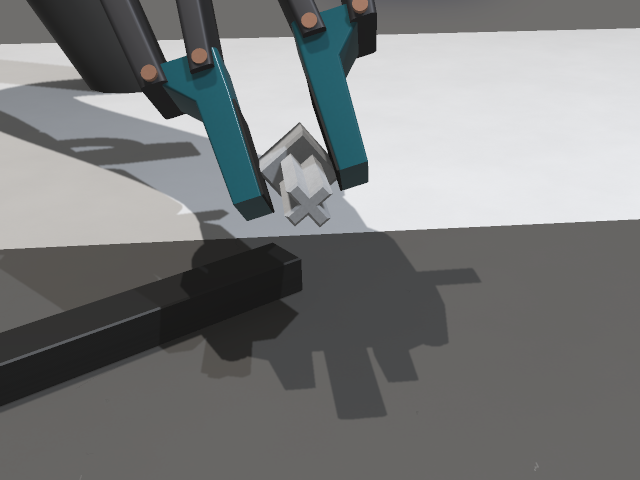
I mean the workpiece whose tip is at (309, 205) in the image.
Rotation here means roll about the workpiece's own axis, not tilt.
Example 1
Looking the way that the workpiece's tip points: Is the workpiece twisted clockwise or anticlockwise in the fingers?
clockwise
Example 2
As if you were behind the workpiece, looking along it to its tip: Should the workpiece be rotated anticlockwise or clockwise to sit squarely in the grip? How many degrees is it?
anticlockwise, 24 deg
